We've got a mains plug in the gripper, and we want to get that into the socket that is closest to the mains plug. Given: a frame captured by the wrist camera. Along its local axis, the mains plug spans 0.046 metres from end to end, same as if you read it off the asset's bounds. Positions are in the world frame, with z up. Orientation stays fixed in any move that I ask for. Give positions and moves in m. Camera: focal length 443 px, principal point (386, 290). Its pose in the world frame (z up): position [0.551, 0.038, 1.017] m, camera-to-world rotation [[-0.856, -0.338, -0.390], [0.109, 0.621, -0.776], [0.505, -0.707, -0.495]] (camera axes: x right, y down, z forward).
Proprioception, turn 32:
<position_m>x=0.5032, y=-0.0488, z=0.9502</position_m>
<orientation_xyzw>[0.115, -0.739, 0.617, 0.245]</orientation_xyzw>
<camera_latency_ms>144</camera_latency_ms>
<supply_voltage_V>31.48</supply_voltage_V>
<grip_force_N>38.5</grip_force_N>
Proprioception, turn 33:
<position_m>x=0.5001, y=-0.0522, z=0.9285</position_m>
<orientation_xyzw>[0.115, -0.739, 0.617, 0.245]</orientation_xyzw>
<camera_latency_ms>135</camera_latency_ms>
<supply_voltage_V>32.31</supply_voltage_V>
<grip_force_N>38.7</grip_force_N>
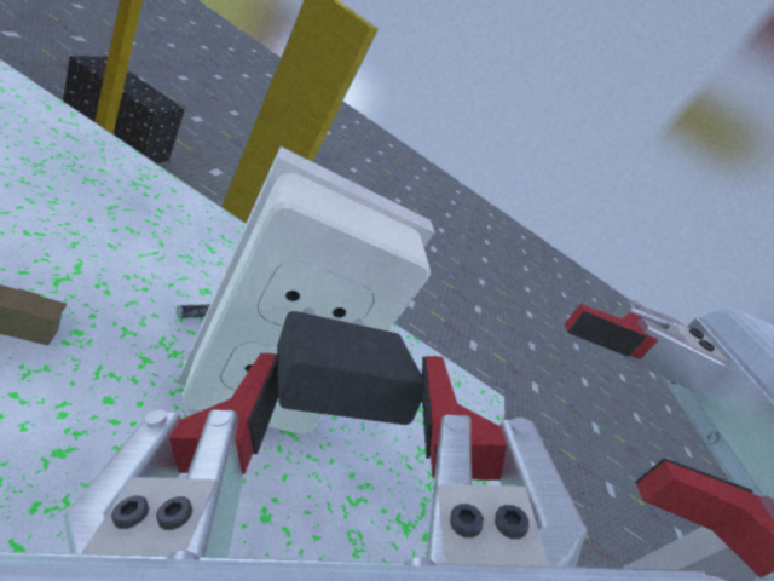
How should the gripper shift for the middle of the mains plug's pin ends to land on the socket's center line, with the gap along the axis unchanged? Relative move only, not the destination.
x=0.0057, y=0.0000, z=-0.0030
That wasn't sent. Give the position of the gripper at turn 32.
x=0.5032, y=-0.0488, z=0.9502
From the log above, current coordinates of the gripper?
x=0.5001, y=-0.0522, z=0.9285
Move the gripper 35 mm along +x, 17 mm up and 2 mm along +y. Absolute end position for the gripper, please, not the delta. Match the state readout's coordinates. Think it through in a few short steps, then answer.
Now at x=0.5001, y=-0.0522, z=0.9285
Move by x=0.0350, y=0.0020, z=0.0170
x: 0.5001 + 0.0350 = 0.5351
y: -0.0522 + 0.0020 = -0.0502
z: 0.9285 + 0.0170 = 0.9455
Answer: x=0.5351, y=-0.0502, z=0.9455
